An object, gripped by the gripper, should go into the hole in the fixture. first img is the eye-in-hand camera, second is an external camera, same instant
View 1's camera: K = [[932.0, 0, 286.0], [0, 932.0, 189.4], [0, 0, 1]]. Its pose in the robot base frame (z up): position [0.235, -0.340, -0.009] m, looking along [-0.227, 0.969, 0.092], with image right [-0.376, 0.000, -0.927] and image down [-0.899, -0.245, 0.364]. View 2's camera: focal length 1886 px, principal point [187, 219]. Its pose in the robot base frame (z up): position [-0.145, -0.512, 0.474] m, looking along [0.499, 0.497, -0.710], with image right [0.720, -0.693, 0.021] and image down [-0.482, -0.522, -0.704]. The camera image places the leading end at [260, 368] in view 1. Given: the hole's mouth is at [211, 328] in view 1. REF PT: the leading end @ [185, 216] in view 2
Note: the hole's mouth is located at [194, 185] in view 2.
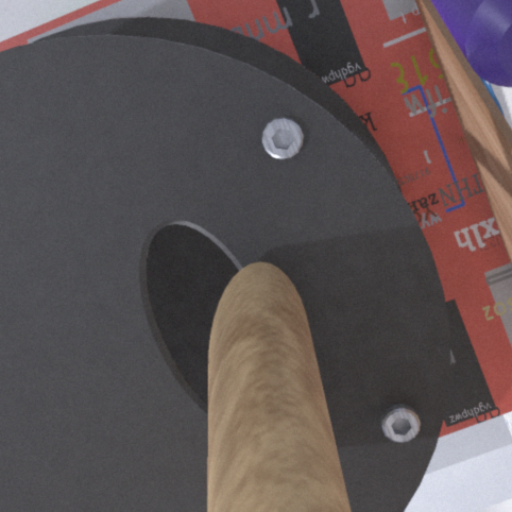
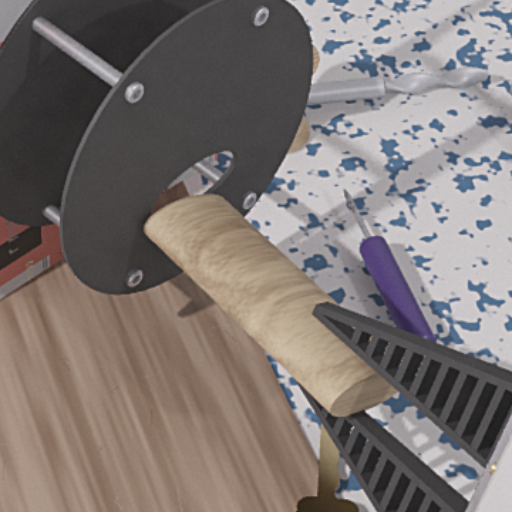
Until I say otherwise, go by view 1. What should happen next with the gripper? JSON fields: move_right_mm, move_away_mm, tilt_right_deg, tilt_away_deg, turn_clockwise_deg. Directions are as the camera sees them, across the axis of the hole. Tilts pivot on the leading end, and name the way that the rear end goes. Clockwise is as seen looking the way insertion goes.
{"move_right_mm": -9.2, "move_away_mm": -4.3, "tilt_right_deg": -5, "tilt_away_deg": -3, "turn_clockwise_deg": -22}
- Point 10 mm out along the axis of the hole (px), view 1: [206, 351]
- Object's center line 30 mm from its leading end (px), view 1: [271, 472]
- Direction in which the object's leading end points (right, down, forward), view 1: [-0.08, -0.30, 0.95]
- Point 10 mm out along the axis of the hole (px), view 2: [215, 200]
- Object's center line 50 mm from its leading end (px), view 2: [281, 307]
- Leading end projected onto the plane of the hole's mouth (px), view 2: [176, 209]
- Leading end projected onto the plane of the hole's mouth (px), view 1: [261, 357]
